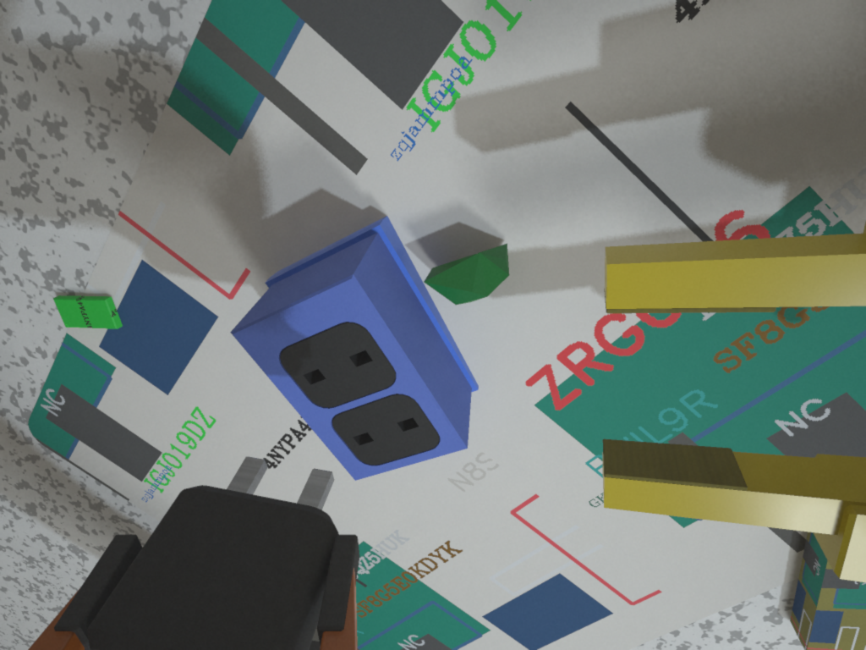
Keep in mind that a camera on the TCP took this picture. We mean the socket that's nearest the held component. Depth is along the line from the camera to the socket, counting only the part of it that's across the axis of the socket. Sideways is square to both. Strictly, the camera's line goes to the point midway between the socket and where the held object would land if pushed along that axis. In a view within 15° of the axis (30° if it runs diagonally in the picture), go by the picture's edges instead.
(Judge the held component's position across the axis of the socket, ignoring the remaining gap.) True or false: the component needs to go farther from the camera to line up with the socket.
False
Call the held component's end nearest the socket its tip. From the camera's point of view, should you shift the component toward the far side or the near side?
The near side
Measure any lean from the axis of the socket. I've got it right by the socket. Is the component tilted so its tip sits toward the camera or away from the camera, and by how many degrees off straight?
Tip toward the camera, 9°
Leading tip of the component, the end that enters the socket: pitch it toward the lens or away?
Away
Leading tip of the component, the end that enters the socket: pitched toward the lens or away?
Toward the lens
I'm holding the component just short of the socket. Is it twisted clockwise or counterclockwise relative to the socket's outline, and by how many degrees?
Clockwise, 28 degrees.
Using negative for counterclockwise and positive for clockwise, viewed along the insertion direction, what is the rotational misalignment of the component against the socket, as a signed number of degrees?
+28°
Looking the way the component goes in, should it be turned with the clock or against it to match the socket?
Against it
